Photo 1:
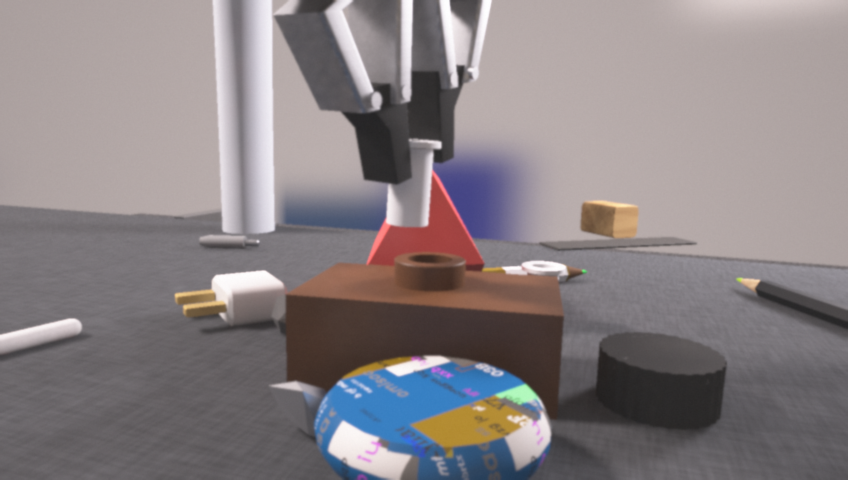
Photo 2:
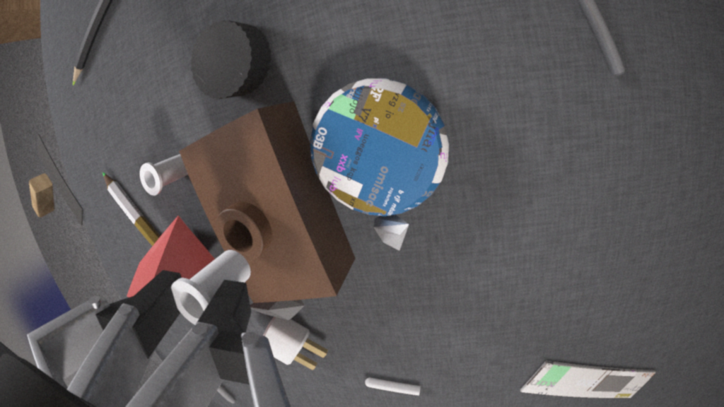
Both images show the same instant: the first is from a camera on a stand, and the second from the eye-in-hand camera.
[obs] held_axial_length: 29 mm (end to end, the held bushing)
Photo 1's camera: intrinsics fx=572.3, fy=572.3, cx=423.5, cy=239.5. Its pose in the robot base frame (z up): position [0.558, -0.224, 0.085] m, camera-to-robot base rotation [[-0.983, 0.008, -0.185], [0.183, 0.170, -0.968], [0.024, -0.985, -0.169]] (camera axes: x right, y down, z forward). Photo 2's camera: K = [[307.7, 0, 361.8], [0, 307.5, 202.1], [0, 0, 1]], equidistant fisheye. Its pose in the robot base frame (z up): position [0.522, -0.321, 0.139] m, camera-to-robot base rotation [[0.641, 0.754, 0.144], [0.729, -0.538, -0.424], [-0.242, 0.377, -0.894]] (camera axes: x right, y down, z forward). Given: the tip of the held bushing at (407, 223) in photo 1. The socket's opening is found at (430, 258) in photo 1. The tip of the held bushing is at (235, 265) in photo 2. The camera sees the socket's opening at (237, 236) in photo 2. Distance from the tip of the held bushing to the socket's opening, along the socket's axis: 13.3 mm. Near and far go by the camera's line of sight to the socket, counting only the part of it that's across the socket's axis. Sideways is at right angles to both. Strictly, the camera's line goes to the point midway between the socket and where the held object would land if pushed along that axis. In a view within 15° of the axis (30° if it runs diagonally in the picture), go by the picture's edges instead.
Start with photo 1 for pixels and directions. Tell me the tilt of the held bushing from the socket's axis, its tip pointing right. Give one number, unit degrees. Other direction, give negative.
-3
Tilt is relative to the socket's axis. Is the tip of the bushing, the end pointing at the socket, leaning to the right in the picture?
No
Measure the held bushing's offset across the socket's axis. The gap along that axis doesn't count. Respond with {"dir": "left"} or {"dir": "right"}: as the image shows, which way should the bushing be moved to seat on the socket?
{"dir": "right"}
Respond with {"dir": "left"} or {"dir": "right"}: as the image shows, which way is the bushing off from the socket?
{"dir": "left"}
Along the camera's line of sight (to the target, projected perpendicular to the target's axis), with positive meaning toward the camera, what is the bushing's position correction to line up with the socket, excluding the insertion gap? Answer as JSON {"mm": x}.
{"mm": -2.6}
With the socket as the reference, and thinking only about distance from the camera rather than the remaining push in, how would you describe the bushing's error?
Closer to the camera than the target
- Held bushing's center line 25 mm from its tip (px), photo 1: (411, 152)
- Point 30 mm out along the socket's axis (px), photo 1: (432, 176)
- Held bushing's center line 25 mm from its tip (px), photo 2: (198, 298)
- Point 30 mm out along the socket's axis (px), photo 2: (195, 272)
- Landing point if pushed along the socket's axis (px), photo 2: (252, 250)
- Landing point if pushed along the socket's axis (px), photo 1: (406, 259)
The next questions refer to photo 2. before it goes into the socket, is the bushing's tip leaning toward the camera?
no
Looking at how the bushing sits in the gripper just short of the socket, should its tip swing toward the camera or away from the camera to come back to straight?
Its tip should swing 2° toward the camera.
